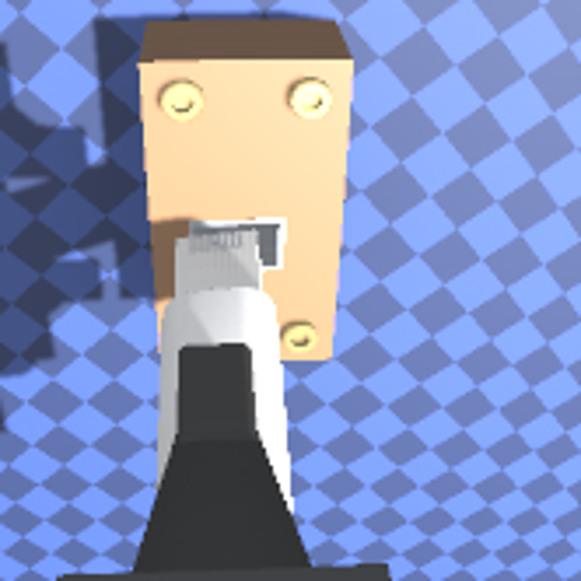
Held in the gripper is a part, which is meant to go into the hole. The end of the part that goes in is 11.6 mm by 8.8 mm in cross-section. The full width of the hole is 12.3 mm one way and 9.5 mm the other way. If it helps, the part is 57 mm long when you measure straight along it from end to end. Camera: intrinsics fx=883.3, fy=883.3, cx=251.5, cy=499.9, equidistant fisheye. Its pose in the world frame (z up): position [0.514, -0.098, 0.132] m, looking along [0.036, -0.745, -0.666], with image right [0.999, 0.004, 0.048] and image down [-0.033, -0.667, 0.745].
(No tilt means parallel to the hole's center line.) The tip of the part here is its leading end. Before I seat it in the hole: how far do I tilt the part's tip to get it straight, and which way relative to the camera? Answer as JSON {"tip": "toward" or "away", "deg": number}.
{"tip": "away", "deg": 9}
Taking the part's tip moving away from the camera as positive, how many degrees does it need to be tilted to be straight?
9°
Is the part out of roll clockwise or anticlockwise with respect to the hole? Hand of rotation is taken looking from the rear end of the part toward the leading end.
Anticlockwise
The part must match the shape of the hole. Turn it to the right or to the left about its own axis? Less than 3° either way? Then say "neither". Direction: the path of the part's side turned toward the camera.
Right
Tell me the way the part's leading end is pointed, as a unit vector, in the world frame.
[0.01, 0.15, -0.99]
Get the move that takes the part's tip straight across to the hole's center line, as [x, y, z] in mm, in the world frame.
[2.7, -0.2, 0.0]
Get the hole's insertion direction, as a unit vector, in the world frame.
[0.00, 0.00, -1.00]
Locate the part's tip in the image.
(218, 249)
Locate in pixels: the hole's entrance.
(237, 245)
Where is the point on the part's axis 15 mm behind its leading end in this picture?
(220, 321)
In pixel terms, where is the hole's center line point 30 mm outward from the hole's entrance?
(245, 374)
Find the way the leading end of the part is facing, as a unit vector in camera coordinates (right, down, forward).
[-0.04, -0.84, 0.55]
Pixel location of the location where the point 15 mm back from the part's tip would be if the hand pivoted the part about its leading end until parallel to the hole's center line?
(221, 308)
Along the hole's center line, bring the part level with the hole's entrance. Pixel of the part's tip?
(218, 245)
